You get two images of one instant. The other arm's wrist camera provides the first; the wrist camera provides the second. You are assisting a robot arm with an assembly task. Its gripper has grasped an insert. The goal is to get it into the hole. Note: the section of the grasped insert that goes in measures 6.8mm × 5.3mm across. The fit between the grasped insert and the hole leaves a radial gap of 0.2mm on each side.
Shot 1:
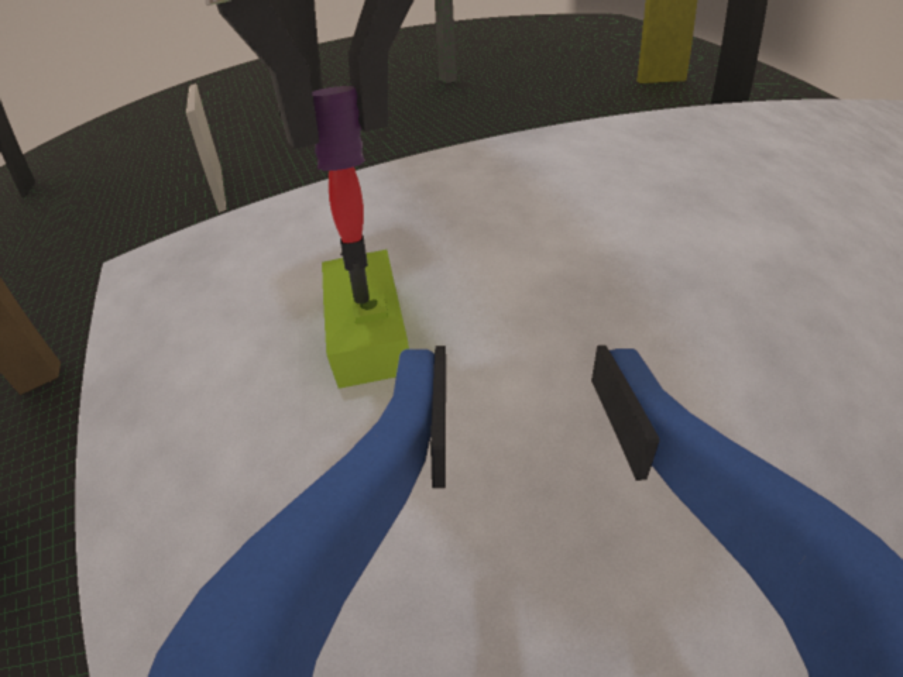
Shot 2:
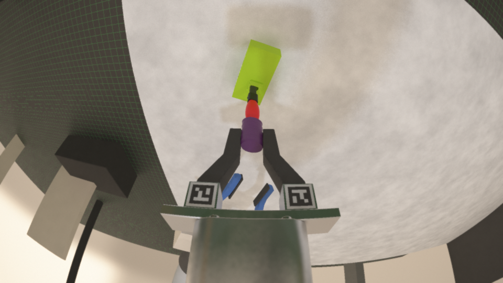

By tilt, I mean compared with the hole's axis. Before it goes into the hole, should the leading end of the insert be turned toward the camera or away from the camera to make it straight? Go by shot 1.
away
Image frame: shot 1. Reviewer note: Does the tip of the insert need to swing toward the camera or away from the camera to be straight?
The tip needs to swing 3° away from the camera.
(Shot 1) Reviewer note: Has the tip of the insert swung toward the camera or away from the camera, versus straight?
The tip has swung 3° toward the camera.
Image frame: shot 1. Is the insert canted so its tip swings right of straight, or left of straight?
Left
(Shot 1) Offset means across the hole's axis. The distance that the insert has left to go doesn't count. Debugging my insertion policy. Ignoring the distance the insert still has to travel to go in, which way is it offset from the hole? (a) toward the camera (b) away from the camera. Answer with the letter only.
b
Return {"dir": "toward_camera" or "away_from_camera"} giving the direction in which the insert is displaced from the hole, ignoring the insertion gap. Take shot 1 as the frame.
{"dir": "away_from_camera"}
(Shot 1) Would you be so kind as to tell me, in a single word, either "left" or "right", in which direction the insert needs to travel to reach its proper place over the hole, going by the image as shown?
right
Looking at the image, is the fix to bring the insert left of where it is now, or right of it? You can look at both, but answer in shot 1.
The fix is to bring it right.
